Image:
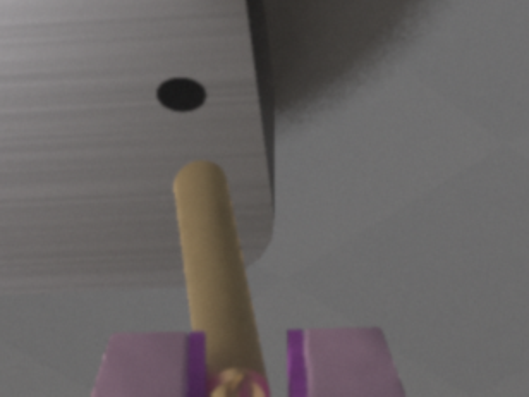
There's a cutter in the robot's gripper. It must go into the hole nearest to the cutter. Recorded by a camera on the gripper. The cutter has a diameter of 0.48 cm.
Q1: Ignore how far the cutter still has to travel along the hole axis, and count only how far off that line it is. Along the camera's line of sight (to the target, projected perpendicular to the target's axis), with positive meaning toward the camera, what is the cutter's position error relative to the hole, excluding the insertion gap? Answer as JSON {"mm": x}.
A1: {"mm": 2.9}

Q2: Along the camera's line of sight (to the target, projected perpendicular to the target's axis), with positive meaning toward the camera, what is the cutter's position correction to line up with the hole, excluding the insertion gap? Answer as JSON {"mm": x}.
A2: {"mm": -2.9}

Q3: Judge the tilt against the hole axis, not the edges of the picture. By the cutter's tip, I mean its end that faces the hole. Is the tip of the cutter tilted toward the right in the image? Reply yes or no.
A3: no

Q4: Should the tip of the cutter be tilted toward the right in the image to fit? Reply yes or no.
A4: yes

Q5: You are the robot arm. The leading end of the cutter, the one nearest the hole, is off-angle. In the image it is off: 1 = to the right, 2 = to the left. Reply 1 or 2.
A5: 2

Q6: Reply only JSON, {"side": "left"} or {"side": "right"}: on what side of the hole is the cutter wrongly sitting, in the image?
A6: {"side": "right"}

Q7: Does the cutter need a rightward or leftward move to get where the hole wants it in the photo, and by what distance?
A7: Leftward, 2.3 mm

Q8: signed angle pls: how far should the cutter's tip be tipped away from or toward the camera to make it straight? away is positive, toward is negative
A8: -21°

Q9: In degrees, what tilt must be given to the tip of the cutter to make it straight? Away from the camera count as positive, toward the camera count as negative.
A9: -21°

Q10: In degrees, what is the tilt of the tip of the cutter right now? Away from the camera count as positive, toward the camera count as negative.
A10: +21°
